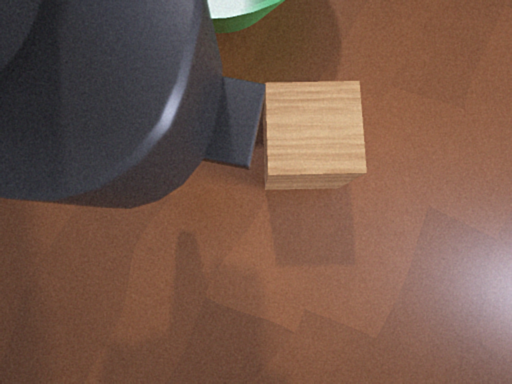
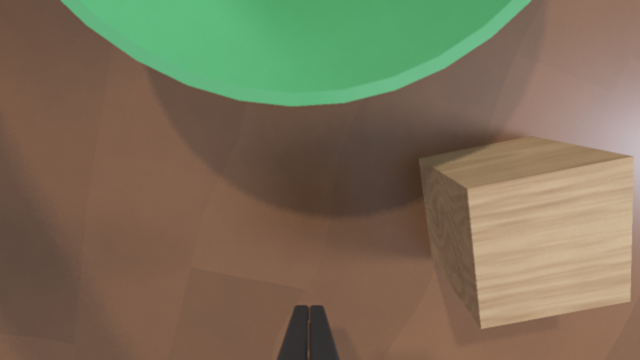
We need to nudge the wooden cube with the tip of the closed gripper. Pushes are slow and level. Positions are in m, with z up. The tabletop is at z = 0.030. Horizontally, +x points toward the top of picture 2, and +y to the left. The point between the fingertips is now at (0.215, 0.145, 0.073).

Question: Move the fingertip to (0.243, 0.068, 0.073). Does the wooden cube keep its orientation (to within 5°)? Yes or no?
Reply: Yes

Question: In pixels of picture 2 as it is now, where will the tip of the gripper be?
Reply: (522, 242)

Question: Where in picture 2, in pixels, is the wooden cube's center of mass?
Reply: (509, 219)

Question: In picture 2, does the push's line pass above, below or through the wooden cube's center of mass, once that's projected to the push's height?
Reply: Through it
